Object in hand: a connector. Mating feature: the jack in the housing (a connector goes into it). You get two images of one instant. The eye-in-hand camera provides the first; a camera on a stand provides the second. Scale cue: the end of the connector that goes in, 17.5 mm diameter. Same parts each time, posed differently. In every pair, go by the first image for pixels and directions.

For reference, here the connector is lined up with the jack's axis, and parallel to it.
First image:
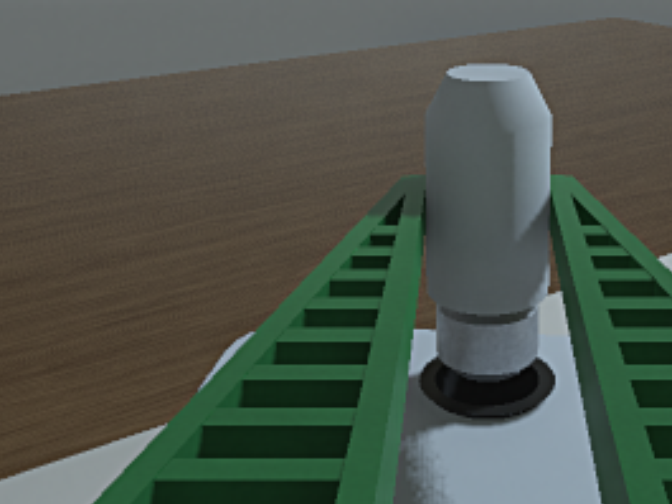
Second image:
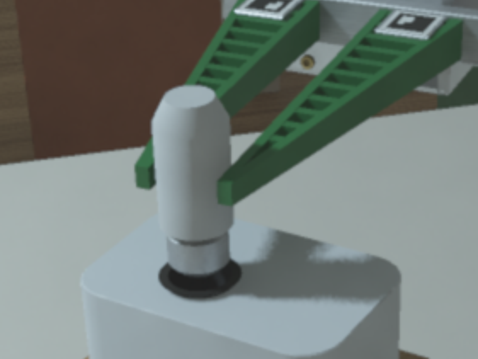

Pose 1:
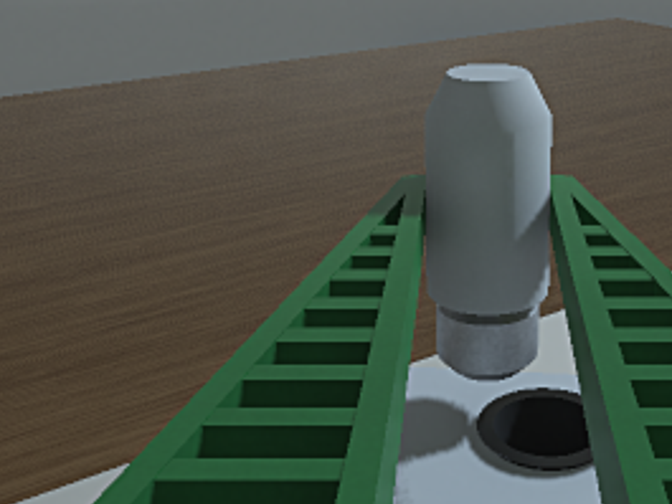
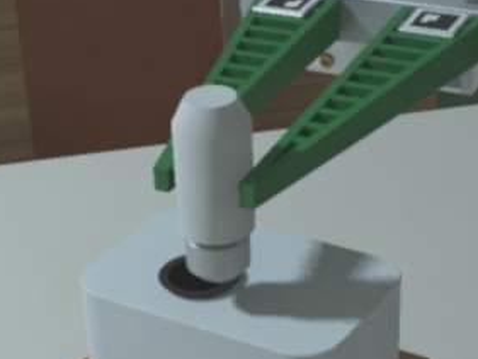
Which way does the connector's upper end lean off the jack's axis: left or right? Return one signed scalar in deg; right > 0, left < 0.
0
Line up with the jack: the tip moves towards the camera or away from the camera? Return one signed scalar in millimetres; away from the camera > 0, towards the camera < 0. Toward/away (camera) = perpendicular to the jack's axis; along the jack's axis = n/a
-6.5
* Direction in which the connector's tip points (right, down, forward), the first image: [0.00, 0.97, 0.22]
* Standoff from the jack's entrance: 7.6 mm

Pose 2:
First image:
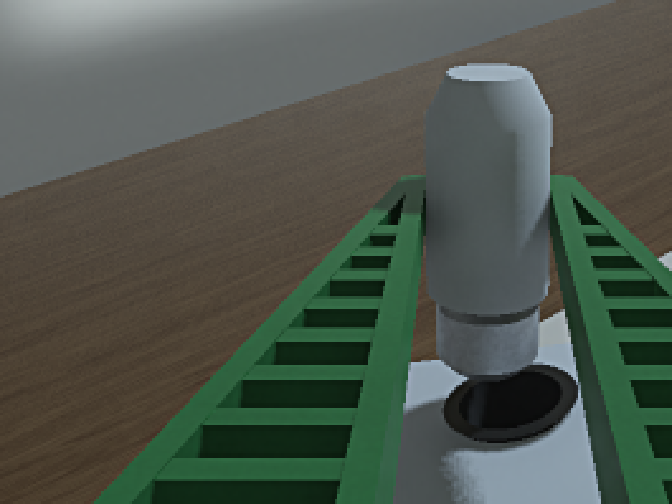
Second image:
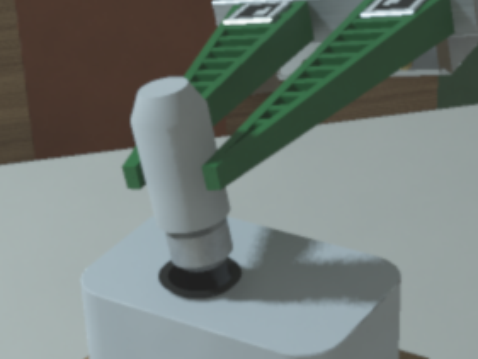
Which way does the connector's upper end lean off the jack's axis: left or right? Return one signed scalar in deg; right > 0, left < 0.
11
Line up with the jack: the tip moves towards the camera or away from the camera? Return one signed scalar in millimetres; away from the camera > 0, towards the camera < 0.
-2.4
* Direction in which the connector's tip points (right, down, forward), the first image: [0.00, 0.97, 0.22]
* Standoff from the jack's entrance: 6.2 mm

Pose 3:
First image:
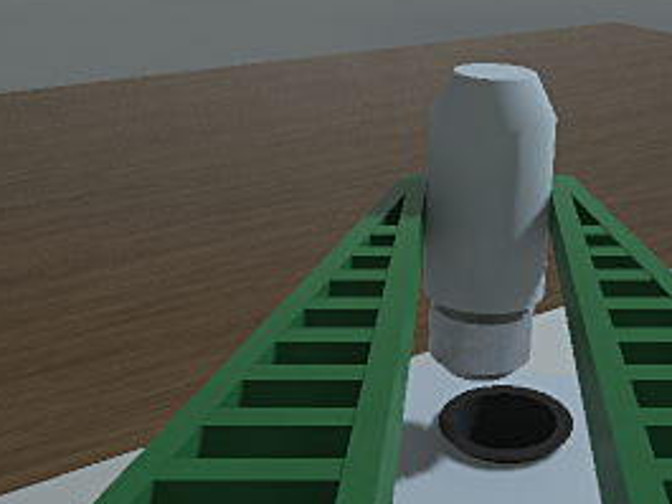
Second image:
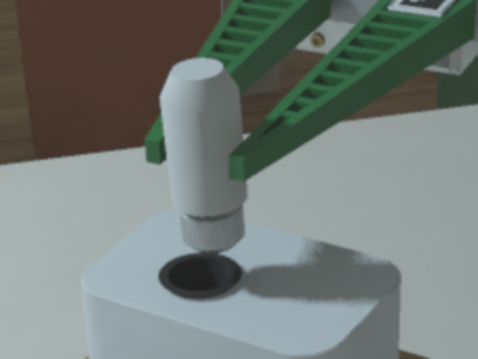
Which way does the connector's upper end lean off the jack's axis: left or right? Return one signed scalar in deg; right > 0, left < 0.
2
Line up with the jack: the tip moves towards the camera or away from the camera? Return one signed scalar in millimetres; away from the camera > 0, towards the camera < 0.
0.7
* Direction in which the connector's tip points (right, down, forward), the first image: [-0.05, 0.98, 0.21]
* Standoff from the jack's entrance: 11.1 mm
